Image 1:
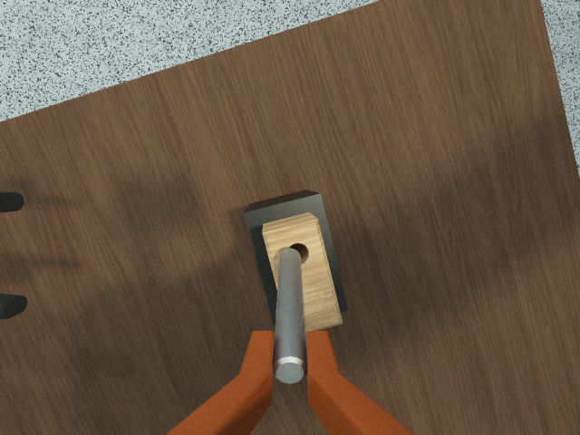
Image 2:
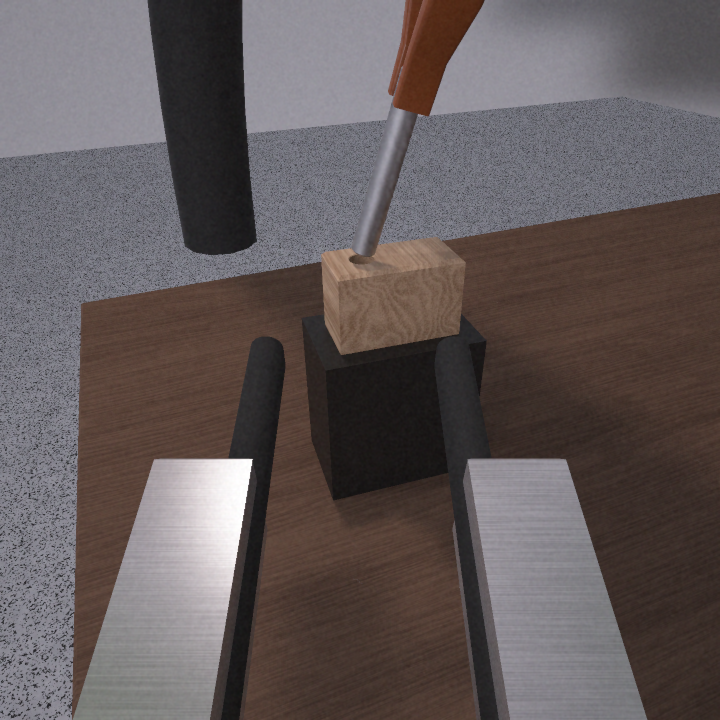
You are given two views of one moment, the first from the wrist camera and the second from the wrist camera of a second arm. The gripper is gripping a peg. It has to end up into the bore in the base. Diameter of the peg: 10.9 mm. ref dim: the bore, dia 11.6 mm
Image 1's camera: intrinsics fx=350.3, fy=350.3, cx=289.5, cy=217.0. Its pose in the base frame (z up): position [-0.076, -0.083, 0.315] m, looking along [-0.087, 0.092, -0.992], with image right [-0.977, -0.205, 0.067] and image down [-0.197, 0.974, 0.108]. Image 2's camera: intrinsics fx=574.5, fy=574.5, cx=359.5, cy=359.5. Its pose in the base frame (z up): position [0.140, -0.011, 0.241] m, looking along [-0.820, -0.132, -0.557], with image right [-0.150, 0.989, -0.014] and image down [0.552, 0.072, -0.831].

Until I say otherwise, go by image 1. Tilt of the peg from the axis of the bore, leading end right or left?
Right
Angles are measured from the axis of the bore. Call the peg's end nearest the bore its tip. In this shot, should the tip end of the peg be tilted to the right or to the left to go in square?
It should be tilted to the left.
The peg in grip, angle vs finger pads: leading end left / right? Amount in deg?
0 degrees
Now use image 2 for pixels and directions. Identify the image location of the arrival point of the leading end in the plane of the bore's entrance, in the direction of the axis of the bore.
(362, 262)
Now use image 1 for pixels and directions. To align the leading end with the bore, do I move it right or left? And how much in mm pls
Right, 4 mm
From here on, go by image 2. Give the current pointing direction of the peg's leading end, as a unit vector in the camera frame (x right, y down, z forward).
[-0.26, 0.77, 0.58]
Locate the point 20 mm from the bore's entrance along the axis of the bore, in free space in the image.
(361, 216)
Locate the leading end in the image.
(362, 252)
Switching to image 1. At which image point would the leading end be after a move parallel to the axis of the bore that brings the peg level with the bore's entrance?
(289, 254)
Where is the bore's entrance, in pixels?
(297, 254)
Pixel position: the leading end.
(290, 256)
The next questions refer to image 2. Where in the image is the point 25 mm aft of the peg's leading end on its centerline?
(378, 199)
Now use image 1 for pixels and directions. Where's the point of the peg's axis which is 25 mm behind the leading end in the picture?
(290, 283)
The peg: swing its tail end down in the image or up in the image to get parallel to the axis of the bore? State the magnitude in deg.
Up, 16 degrees
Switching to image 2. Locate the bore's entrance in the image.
(361, 258)
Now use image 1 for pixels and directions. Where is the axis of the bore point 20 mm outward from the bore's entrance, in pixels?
(301, 263)
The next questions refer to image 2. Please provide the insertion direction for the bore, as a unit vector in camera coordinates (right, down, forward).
[0.01, 0.83, 0.56]
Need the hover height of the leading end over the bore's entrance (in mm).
5 mm
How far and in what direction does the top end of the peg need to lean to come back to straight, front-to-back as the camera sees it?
3° away from the camera
